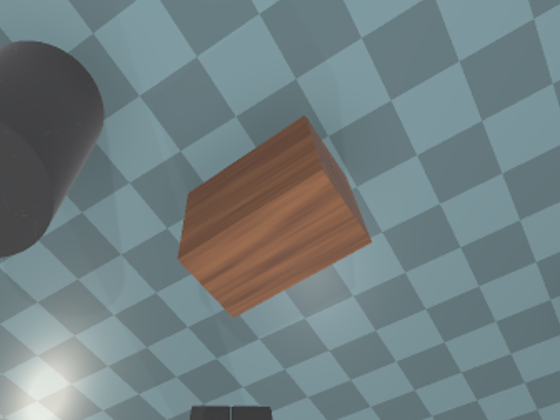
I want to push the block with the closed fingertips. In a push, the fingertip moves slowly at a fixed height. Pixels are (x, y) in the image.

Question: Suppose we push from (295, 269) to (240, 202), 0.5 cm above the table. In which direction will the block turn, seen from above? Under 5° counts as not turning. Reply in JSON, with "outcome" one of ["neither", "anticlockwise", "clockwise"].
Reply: {"outcome": "clockwise"}
